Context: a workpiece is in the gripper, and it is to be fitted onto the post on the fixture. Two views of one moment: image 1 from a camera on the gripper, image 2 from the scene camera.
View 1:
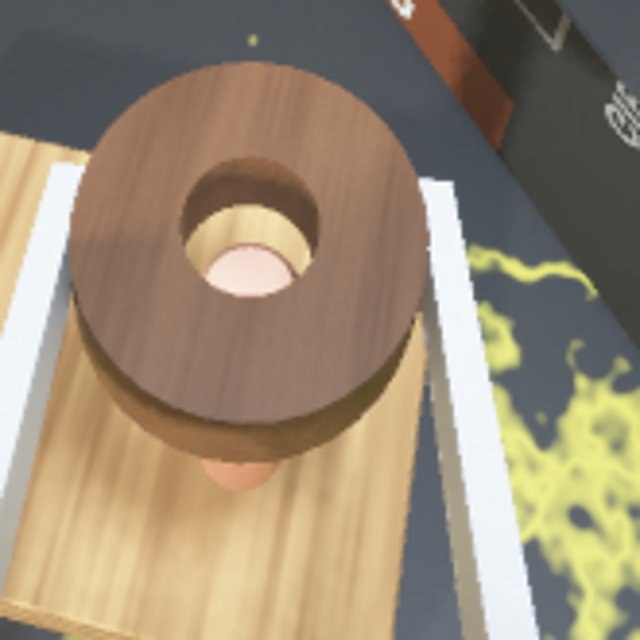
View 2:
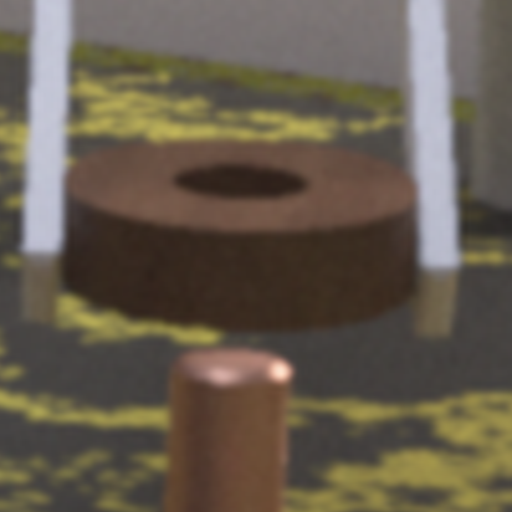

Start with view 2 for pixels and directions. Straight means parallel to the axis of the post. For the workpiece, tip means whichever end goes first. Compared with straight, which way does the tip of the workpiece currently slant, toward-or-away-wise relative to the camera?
Away from the camera
